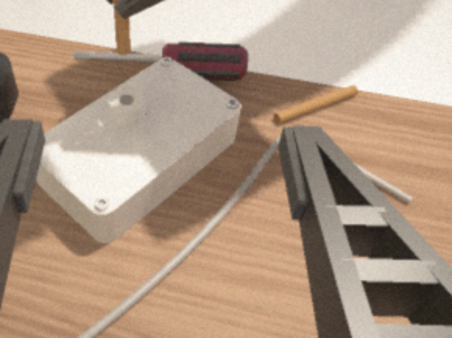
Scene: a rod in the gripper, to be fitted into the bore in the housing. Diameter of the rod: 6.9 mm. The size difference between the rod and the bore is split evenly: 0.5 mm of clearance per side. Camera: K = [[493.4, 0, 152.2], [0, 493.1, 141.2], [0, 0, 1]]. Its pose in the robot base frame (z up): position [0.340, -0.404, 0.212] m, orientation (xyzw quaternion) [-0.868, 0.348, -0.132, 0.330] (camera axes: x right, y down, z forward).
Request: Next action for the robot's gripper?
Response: It's lined up and straight, so guide it straight in.
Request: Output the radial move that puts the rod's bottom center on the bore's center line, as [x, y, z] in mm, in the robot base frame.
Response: [-0.1, -0.4, 0.0]
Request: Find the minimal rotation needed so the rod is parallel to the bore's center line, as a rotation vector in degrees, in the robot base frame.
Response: [0, 0, 0]
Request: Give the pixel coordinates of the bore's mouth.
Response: [126, 99]
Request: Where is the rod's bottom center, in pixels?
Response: [123, 50]
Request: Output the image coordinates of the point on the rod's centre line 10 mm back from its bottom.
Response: [122, 33]
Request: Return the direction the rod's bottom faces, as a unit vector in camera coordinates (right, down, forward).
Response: [0.00, 0.67, 0.75]
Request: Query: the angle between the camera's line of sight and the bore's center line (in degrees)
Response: 47
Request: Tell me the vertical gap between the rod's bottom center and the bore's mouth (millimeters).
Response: 30.7
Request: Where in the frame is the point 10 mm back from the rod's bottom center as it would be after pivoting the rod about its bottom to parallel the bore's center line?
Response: [122, 33]
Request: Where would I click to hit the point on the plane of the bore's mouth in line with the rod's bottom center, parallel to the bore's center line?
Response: [126, 98]
